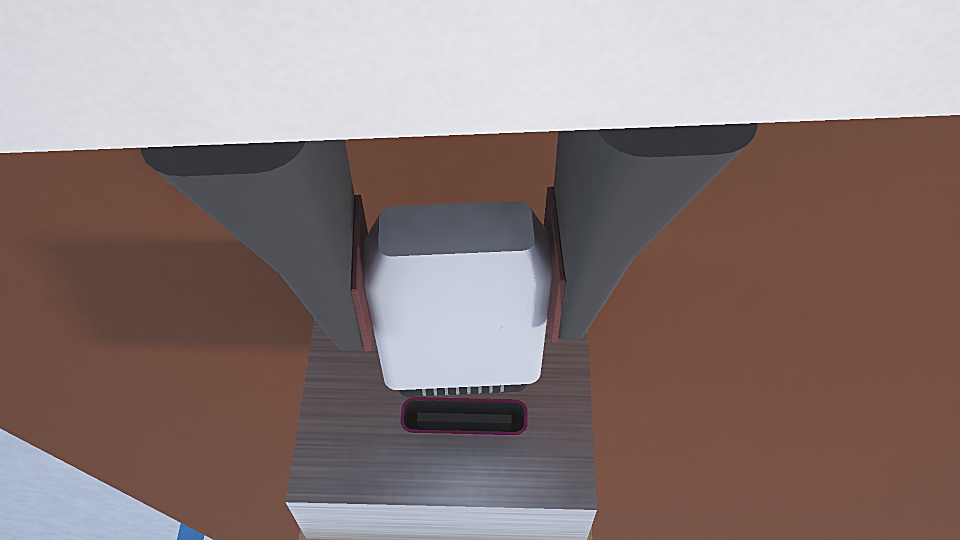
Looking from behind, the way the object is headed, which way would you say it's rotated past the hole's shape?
Counterclockwise.
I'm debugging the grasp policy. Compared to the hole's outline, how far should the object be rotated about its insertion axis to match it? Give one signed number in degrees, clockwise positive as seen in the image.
4.5°
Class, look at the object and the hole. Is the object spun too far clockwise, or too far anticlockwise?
anticlockwise
